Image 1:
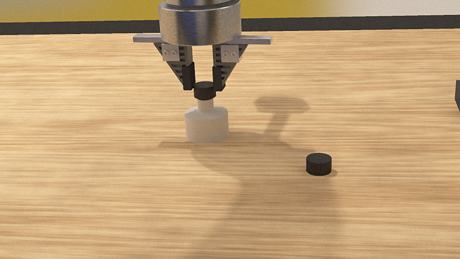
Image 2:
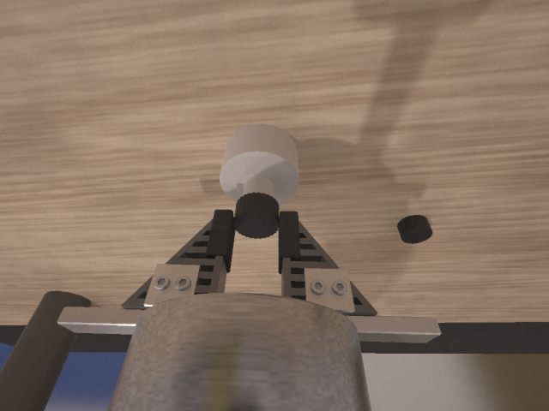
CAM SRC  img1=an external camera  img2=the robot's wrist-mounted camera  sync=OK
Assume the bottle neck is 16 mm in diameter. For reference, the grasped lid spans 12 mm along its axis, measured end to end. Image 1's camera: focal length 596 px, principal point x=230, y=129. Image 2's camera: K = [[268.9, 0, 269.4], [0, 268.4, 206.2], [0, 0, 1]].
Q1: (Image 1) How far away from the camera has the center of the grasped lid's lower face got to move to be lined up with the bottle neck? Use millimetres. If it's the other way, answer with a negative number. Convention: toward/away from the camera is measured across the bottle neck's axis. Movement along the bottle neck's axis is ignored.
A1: -0.1
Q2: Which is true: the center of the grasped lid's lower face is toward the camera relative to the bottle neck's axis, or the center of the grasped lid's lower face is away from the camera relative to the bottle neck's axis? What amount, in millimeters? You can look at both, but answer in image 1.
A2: away, 0.1 mm
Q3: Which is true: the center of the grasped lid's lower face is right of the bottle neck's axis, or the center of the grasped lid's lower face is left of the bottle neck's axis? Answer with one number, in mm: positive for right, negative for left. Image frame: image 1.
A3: 0.0
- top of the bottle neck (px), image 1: x=205, y=97
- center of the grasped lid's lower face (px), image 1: x=205, y=96
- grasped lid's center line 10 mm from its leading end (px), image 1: x=204, y=86
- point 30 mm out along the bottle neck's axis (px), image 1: x=203, y=68
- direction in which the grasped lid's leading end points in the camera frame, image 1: [0.04, 0.93, 0.38]
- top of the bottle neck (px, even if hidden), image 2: x=257, y=204
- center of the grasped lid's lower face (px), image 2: x=257, y=207
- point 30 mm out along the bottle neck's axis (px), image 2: x=254, y=256
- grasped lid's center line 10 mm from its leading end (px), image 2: x=256, y=222
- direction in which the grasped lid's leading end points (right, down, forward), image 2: [0.02, -0.76, 0.65]
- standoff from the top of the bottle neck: 1.6 mm
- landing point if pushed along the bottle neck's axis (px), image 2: x=257, y=204
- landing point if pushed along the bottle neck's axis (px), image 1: x=205, y=97
